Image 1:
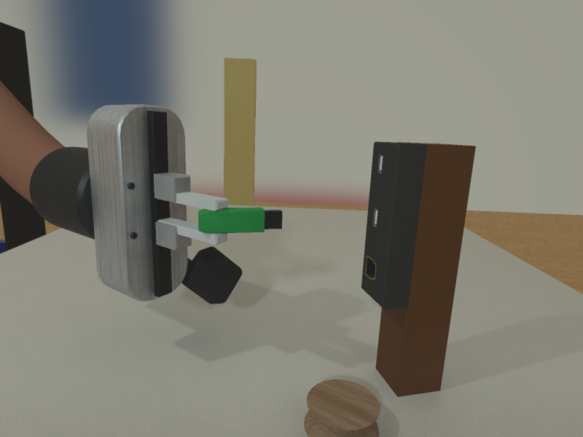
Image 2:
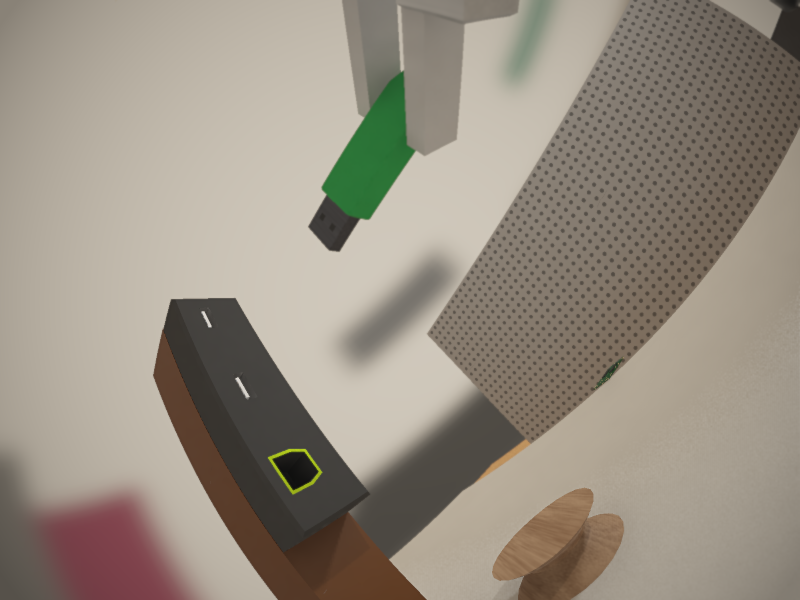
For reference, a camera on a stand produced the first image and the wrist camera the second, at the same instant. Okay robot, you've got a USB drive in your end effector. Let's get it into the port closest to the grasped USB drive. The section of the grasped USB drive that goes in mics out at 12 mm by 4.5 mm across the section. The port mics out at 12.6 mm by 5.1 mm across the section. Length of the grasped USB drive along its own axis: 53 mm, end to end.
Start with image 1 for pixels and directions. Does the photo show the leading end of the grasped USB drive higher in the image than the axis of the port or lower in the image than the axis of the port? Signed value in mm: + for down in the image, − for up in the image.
+0.1
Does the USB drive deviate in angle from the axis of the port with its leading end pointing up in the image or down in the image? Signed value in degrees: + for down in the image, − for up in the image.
0
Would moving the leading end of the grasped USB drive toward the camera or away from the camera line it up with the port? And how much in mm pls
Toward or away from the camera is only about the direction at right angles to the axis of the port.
0.2 mm toward
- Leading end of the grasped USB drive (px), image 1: (281, 219)
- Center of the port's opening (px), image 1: (375, 217)
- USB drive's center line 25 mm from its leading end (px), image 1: (243, 220)
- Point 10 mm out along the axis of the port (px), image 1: (362, 217)
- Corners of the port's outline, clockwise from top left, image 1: (374, 208), (377, 209), (376, 227), (373, 225)
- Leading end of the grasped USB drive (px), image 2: (323, 239)
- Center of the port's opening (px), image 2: (244, 385)
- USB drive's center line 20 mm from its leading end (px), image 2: (359, 180)
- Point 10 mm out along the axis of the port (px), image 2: (252, 369)
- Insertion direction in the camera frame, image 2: [-0.55, 0.74, 0.38]
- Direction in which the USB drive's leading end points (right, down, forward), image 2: [-0.55, 0.74, 0.38]
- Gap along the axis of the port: 67.3 mm
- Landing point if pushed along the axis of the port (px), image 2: (244, 386)
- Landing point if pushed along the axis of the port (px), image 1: (375, 217)
